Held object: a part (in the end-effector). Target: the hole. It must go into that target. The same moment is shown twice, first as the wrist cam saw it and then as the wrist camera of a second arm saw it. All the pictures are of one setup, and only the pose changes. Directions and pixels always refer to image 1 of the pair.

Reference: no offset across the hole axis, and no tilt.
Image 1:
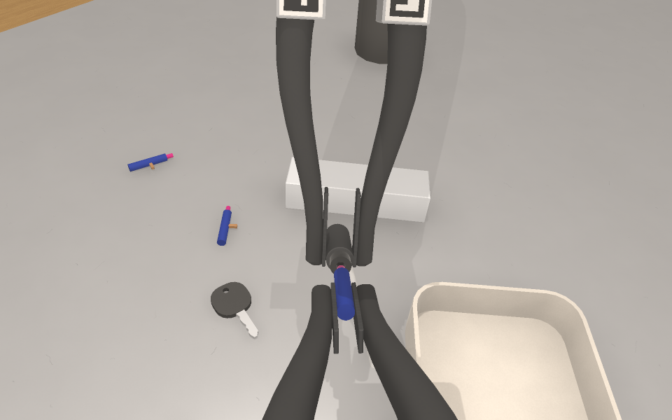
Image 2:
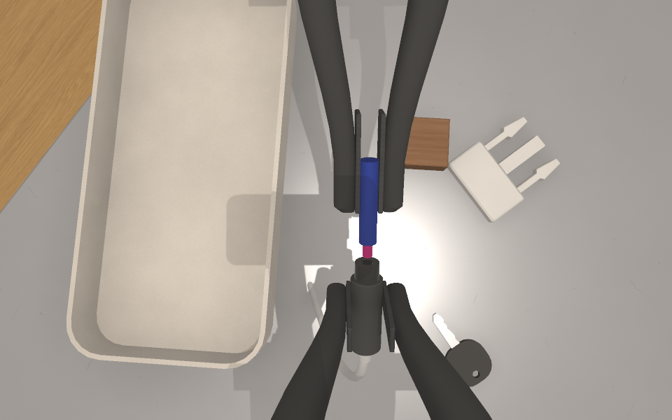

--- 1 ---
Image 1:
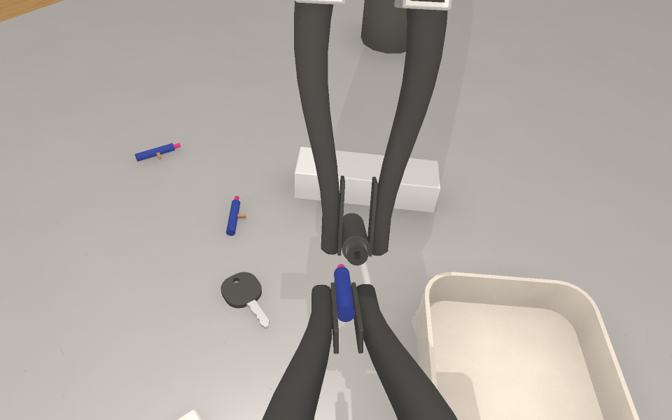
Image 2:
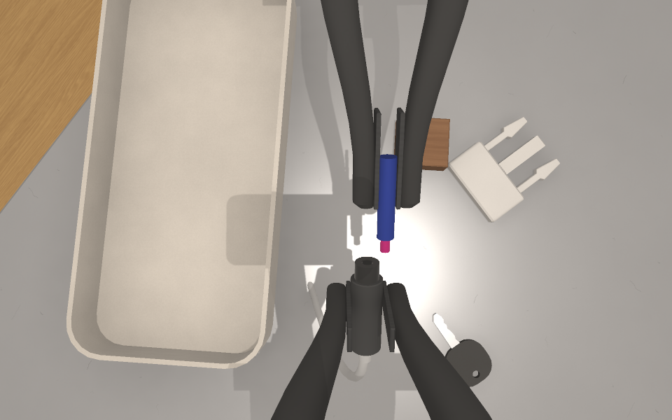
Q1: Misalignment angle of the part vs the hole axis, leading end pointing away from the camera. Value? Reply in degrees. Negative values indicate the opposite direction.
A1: -1
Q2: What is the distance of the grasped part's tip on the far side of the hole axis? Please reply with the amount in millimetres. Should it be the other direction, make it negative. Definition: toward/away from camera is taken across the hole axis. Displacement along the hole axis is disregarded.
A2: 3
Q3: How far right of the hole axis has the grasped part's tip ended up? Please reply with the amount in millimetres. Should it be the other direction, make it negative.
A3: -7
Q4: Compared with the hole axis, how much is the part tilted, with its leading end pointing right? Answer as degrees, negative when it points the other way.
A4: 0
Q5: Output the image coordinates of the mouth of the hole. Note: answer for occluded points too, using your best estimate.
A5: (357, 255)

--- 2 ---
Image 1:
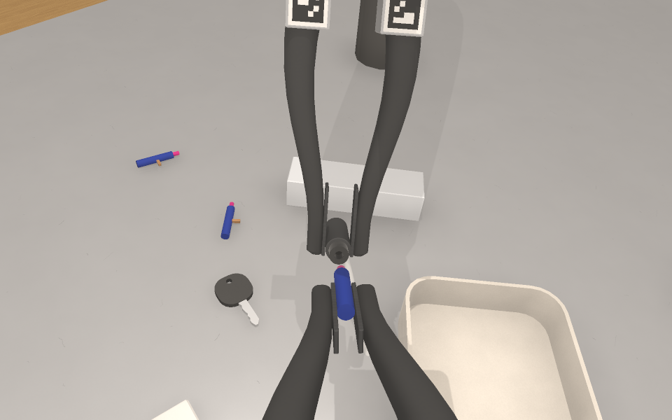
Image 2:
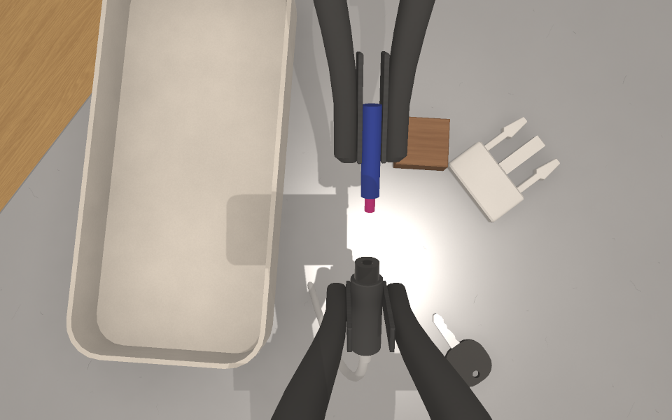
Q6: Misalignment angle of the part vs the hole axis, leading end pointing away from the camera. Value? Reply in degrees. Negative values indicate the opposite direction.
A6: 0
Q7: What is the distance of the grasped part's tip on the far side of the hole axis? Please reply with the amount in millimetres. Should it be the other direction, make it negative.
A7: -3
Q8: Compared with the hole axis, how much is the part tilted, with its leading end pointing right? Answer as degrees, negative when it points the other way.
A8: 0
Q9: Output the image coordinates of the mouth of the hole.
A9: (338, 255)

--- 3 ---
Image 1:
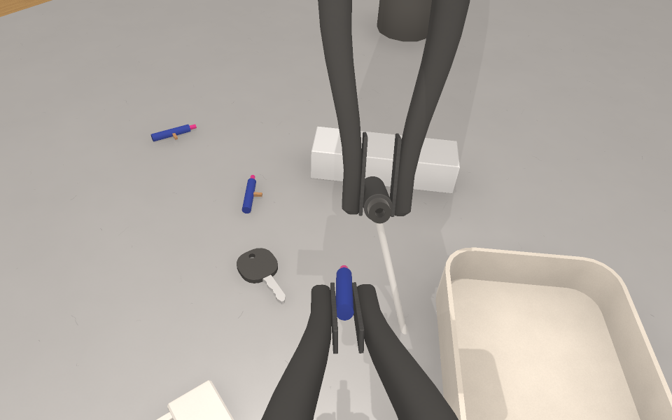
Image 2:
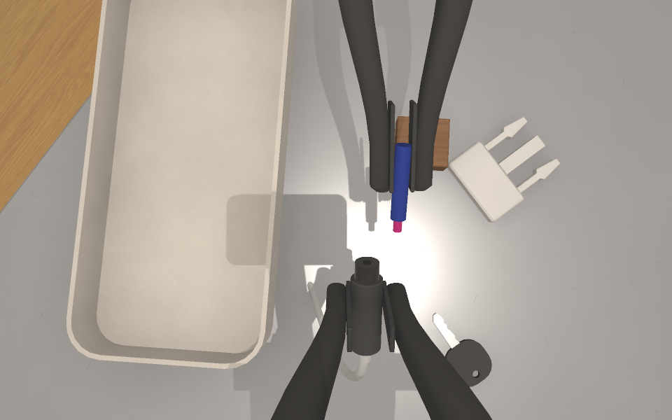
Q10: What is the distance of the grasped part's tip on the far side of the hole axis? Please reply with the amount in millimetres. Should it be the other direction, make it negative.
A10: 21
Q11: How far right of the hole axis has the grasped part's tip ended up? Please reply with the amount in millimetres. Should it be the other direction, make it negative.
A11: -18
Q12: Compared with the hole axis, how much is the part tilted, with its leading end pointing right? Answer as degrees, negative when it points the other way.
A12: 1
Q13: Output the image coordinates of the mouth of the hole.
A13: (379, 213)
